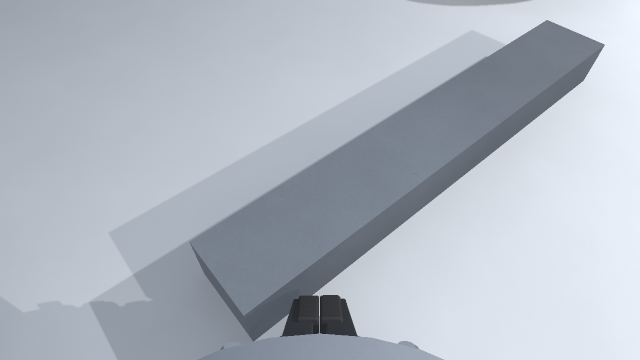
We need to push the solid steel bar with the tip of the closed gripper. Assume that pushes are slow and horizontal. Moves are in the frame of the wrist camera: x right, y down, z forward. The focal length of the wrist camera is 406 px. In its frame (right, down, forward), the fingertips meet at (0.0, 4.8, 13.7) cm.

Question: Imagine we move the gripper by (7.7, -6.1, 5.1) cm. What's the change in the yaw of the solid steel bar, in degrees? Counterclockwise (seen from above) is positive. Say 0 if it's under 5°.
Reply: 0

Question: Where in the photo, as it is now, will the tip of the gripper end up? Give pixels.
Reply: (486, 150)

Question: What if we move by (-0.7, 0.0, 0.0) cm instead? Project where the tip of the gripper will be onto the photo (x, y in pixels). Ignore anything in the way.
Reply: (297, 321)

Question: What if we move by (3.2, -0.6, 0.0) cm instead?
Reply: (416, 304)

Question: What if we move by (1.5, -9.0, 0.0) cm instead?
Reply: (363, 55)
